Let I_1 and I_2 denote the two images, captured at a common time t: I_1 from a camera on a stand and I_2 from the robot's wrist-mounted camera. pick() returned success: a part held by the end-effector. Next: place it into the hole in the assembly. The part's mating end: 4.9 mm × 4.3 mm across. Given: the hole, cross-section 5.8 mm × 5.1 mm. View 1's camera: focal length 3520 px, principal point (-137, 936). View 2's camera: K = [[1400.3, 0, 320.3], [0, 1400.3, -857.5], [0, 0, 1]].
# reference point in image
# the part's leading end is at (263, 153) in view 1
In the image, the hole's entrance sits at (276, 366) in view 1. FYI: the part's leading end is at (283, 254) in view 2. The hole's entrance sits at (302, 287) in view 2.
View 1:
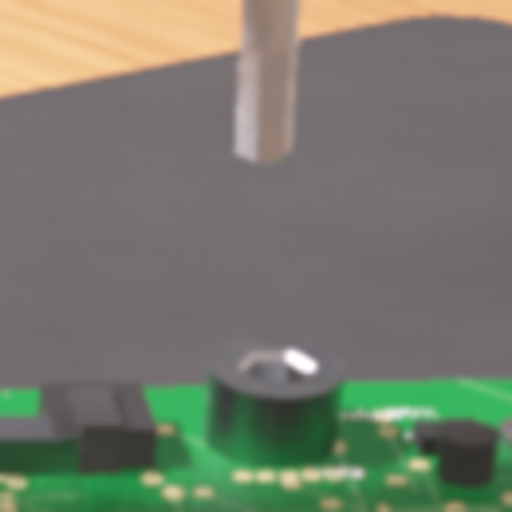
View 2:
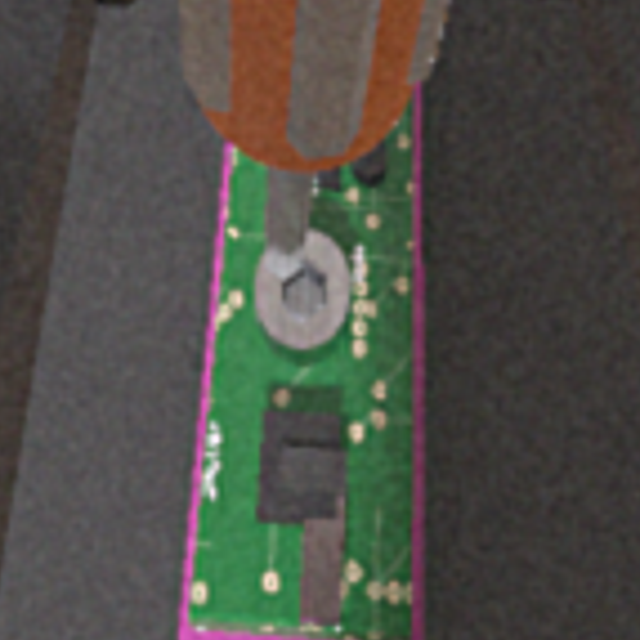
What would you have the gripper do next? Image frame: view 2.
Tilt the part's back end 2.8 degrees left and 3.5 degrees to the far side, pivoting on its tip. Roll it 3.8 degrees clockwise, as seen from its back end. Shift the part 2.0 mm right and 2.3 mm to the far side. Then guide it straight in.
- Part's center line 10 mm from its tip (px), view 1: (268, 42)
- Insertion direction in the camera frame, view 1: [-0.02, 0.82, 0.57]
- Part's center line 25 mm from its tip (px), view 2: (290, 182)
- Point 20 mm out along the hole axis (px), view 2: (299, 225)
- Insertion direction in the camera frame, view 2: [0.01, 0.82, 0.57]
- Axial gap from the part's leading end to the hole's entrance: 19.1 mm
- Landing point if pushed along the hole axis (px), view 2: (287, 311)
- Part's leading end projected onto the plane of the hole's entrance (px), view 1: (244, 359)
